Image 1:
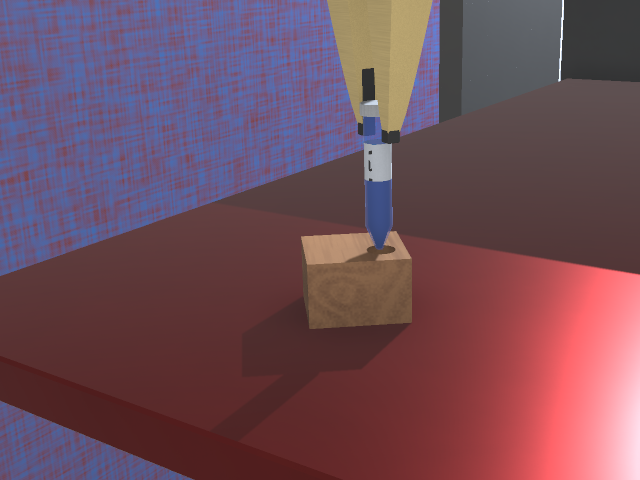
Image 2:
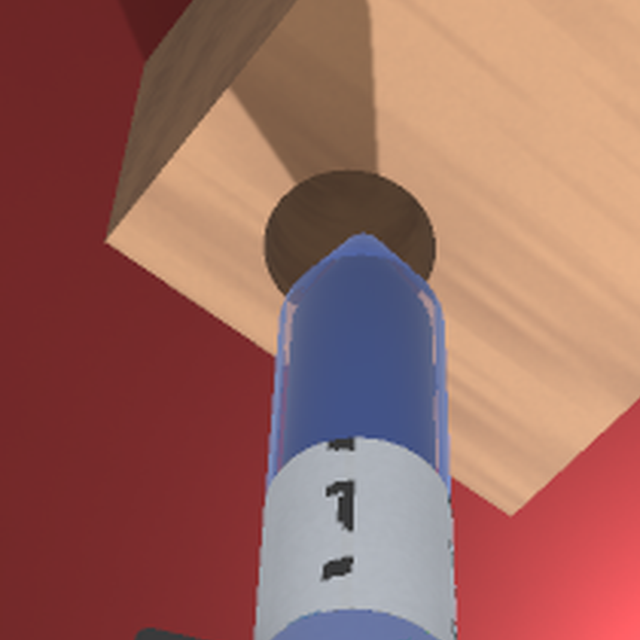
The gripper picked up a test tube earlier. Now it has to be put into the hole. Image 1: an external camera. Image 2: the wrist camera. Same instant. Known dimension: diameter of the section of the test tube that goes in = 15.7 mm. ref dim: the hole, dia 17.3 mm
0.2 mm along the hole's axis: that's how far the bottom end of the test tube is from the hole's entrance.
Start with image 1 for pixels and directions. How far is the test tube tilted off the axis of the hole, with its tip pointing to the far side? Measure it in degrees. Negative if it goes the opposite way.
0

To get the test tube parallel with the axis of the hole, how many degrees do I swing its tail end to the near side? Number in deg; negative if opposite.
0

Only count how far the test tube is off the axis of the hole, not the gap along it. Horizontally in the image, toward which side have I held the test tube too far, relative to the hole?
The left.

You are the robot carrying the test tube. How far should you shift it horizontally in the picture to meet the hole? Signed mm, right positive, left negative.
+1 mm

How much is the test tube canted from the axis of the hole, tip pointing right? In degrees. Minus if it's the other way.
0

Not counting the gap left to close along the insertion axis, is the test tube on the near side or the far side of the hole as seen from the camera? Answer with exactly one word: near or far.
far

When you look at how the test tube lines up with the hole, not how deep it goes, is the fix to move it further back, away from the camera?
No
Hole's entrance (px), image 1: [381, 249]
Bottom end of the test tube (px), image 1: [379, 248]
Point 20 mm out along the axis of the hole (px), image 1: [380, 217]
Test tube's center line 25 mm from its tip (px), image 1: [378, 208]
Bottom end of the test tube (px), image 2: [363, 251]
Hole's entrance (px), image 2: [349, 249]
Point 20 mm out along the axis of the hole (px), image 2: [344, 360]
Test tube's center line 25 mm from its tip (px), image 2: [360, 394]
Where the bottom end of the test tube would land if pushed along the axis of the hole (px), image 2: [363, 250]
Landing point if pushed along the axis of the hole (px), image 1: [379, 249]
